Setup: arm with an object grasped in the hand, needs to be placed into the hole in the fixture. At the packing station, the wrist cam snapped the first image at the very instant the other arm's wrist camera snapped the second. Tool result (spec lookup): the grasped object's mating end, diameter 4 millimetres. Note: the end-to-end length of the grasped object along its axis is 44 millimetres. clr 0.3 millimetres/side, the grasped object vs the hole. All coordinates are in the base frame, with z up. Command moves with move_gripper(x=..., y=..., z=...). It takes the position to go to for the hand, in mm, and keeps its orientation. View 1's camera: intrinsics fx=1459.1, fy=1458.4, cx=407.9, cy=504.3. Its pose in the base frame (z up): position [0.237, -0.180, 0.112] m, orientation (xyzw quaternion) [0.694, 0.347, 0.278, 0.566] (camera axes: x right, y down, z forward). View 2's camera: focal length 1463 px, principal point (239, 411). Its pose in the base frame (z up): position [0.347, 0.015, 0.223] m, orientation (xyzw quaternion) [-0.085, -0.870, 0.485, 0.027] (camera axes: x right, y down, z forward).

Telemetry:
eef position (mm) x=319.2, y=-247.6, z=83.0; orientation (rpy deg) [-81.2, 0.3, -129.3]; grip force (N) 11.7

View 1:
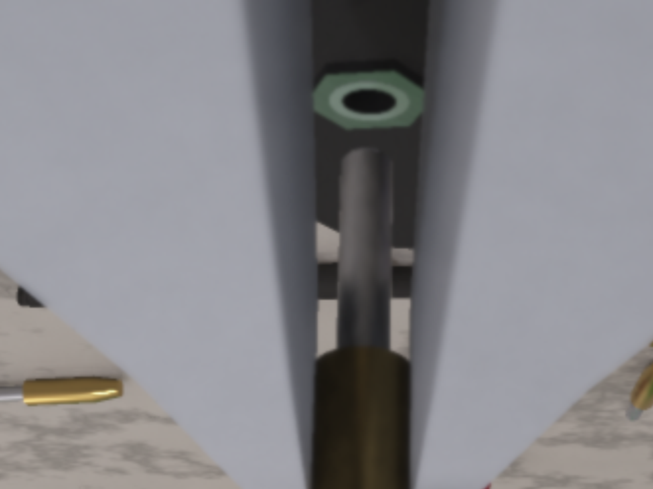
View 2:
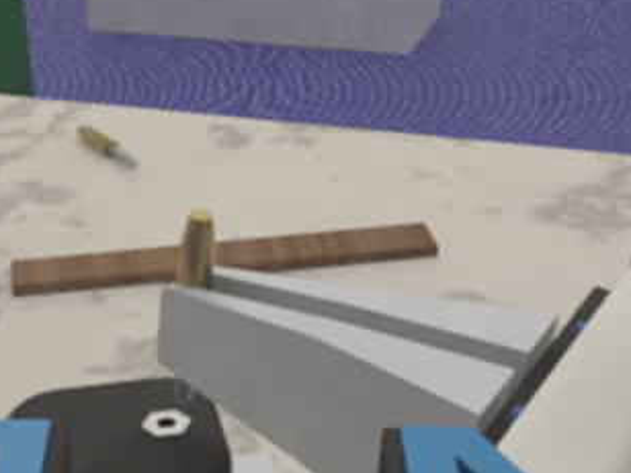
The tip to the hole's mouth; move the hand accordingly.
move_gripper(x=322.8, y=-250.4, z=75.9)
